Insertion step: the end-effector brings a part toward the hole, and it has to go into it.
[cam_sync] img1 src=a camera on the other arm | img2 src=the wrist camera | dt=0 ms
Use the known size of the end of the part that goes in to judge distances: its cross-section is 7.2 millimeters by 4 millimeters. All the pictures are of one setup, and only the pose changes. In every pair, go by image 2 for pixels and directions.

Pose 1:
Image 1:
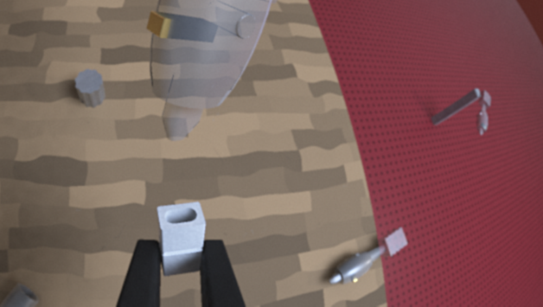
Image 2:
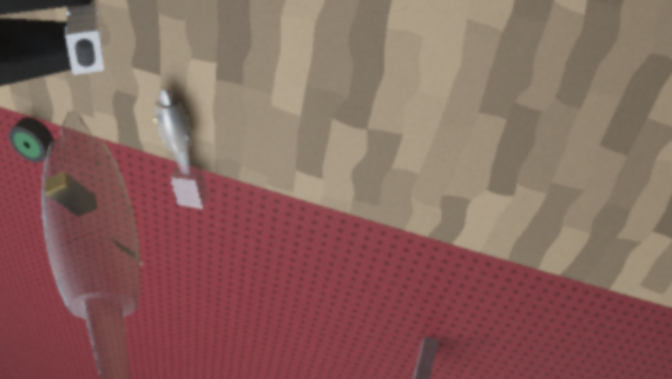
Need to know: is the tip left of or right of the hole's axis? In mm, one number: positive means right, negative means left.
-2.5
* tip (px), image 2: x=74, y=115

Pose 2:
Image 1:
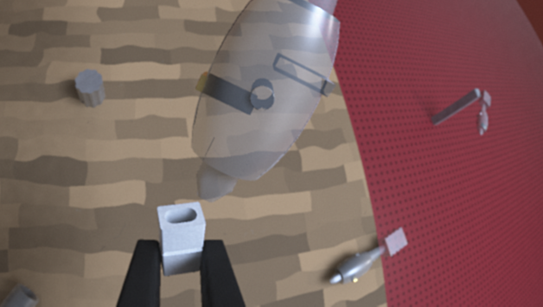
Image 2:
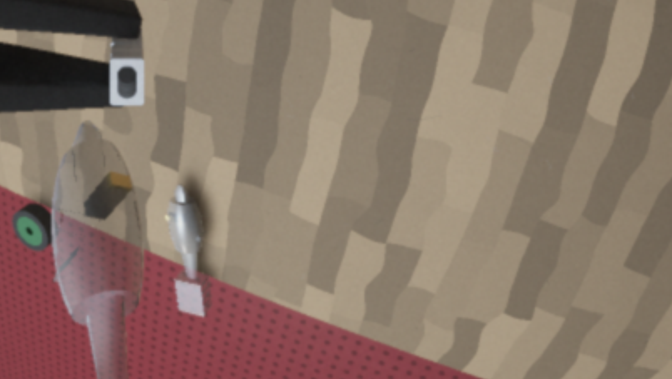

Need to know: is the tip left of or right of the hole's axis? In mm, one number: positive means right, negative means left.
-7.6
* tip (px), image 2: x=85, y=125

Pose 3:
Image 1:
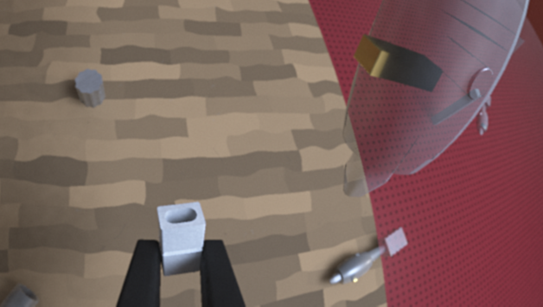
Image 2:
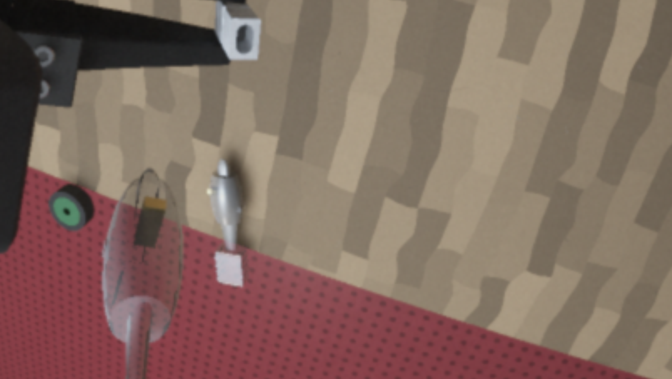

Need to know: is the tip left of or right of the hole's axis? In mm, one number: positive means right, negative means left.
-29.1
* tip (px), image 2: x=148, y=173

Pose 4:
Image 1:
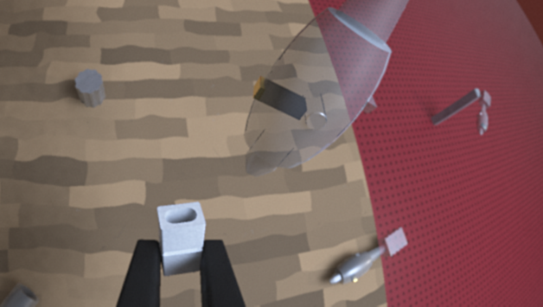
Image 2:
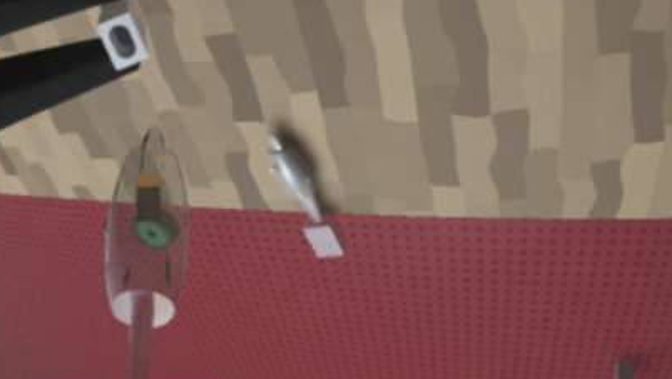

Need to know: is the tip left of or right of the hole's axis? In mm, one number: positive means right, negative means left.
5.6
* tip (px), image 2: x=154, y=131
